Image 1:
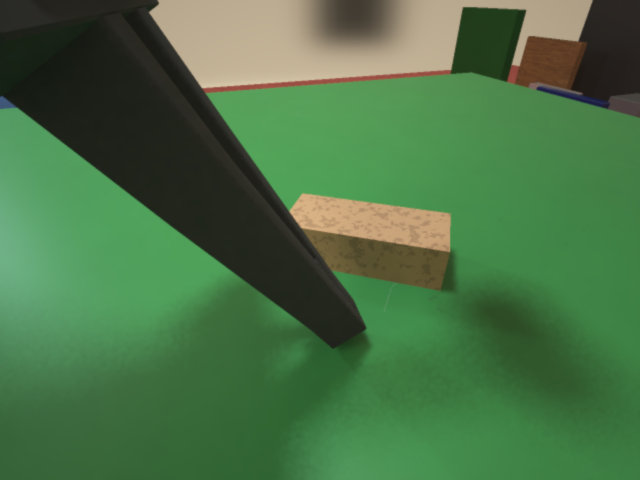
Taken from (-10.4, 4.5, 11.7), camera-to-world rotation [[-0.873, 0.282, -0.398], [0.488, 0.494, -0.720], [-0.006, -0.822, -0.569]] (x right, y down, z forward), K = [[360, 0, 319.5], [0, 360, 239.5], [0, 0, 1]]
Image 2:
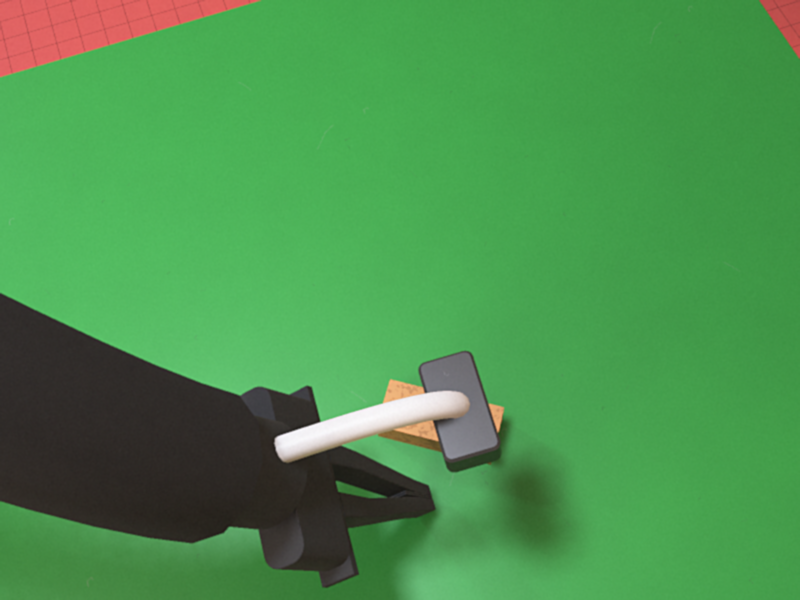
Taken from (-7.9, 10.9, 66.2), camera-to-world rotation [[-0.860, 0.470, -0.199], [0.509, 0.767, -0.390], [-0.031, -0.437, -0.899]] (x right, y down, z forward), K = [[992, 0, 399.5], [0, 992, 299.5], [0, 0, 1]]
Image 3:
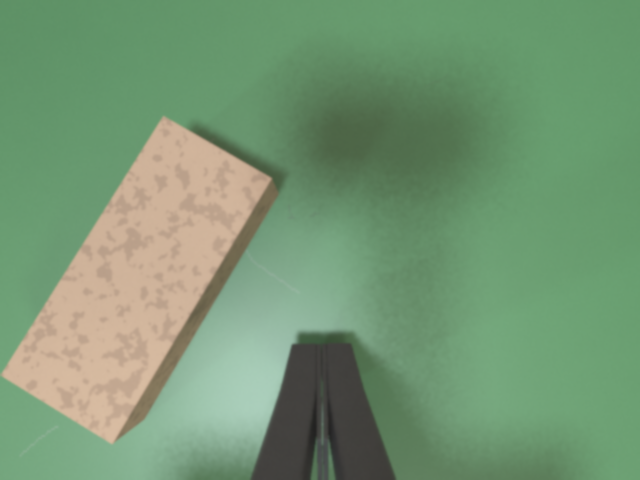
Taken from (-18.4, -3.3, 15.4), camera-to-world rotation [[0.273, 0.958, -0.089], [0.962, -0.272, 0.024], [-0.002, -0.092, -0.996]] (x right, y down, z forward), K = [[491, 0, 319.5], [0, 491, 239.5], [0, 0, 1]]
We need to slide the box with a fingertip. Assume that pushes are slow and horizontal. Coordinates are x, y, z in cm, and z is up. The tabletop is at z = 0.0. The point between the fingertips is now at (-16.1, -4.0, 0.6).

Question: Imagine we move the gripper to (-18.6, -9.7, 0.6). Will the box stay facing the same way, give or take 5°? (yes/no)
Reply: no
